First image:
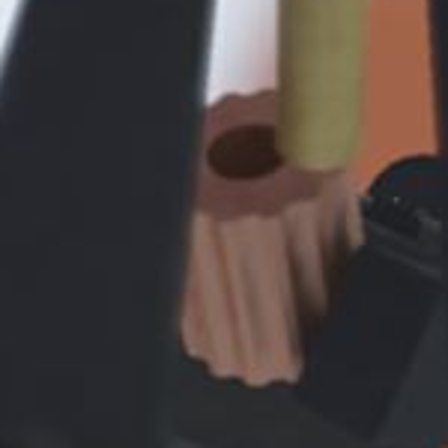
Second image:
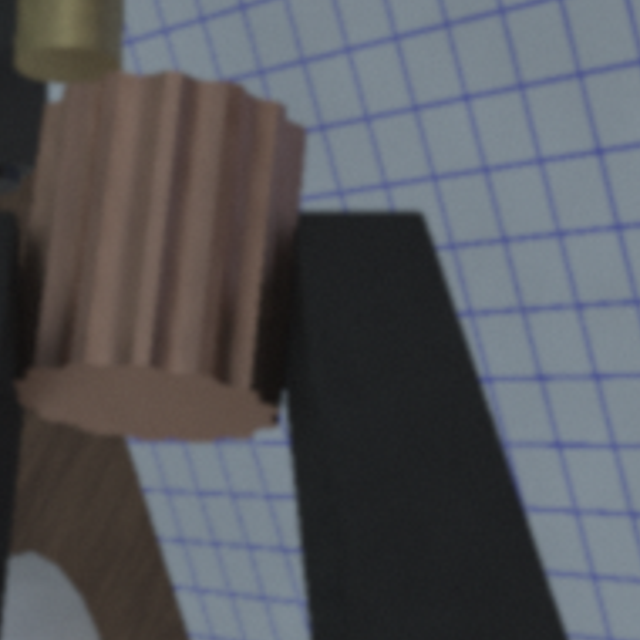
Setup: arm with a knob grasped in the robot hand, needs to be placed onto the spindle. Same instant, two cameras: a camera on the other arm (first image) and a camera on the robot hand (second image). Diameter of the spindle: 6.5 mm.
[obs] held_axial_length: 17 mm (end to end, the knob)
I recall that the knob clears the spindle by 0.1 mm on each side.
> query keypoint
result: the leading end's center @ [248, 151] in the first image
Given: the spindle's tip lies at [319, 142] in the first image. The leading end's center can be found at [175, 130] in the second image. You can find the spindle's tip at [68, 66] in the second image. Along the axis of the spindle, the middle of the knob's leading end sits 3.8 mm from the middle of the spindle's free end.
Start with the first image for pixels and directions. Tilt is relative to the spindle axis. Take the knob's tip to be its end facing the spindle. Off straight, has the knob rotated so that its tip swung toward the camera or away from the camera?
Toward the camera

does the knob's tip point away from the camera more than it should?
no

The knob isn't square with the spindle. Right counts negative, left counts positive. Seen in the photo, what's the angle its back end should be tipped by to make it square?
7°

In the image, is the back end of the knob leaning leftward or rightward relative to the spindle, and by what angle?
Rightward, 7°

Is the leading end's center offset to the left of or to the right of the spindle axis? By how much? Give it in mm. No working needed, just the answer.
Left, 5.3 mm

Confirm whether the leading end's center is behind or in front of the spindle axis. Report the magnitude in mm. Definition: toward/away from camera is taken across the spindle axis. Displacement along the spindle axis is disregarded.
Behind, 3.8 mm

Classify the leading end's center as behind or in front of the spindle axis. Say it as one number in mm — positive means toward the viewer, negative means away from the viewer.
-3.8
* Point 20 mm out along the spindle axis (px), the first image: [314, 342]
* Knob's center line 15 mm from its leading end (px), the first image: [272, 291]
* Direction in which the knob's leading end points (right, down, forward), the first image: [-0.11, -0.85, -0.52]
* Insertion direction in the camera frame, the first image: [0.02, -0.87, -0.49]
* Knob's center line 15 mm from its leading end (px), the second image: [148, 368]
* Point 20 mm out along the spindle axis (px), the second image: [56, 392]
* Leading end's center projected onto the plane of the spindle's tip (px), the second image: [177, 69]
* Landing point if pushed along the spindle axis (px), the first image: [248, 111]
